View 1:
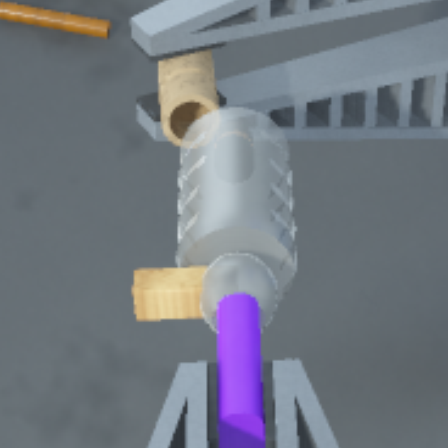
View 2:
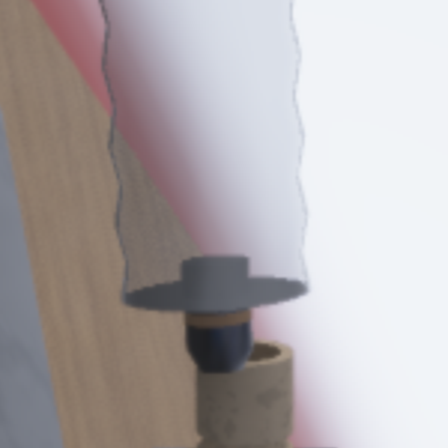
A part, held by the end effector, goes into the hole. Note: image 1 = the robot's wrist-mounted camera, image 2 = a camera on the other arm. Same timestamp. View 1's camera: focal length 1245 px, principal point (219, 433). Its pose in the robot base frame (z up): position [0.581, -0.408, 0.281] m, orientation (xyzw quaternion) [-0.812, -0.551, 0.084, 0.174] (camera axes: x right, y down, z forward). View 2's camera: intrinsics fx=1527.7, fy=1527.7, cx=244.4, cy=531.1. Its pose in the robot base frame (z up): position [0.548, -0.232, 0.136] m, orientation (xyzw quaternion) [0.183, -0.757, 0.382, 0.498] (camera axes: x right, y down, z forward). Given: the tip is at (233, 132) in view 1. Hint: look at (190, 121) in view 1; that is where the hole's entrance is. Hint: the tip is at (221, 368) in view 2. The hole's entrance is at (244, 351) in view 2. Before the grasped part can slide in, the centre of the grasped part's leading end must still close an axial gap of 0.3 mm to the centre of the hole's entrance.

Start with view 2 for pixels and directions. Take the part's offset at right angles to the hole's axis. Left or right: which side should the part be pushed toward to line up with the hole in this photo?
right
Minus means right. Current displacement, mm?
2.2 mm
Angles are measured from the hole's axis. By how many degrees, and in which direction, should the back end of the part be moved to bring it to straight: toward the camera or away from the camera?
3°, toward the camera
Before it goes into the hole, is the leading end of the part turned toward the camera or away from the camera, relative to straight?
toward
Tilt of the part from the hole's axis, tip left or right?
right
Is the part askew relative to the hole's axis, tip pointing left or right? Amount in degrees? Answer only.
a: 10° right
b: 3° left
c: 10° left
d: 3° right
d
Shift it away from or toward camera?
Away
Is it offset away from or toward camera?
Toward
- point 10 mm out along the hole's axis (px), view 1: (193, 151)
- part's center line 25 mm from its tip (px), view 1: (236, 221)
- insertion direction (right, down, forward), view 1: [-0.06, -0.66, 0.75]
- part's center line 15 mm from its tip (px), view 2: (210, 205)
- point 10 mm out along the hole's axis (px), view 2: (244, 249)
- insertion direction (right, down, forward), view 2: [0.00, 0.92, 0.38]
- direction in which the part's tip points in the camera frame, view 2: [0.06, 0.94, 0.33]
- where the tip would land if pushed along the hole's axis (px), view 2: (221, 371)
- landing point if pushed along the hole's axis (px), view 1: (233, 131)
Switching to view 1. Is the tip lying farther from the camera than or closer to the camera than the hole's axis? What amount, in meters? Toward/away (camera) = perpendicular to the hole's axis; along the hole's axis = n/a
0.0028 m farther
